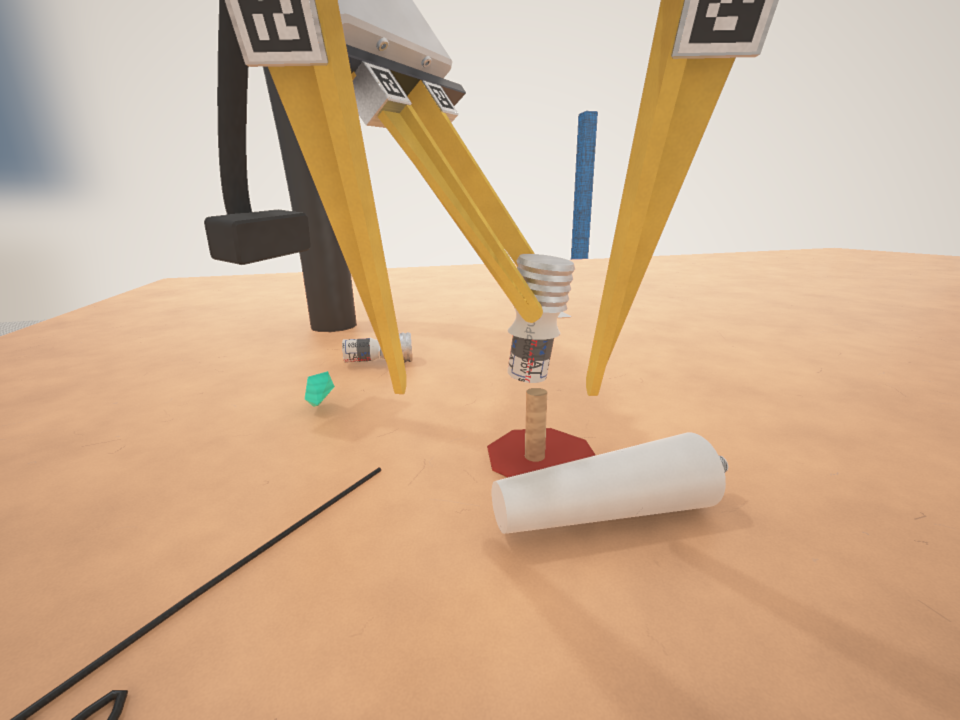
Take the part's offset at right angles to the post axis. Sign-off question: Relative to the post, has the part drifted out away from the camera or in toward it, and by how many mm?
Out away from the camera, 2 mm

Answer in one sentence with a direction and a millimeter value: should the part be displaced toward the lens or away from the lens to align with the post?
It should be displaced 2 mm toward the lens.

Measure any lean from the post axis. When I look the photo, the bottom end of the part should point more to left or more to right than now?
right

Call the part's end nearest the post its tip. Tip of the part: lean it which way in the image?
Right

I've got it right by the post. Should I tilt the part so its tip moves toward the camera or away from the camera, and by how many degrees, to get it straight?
Tip toward the camera, 4°

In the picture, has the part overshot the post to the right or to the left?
It has overshot to the left.

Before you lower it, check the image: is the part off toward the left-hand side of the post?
Yes

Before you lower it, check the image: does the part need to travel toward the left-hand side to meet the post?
No
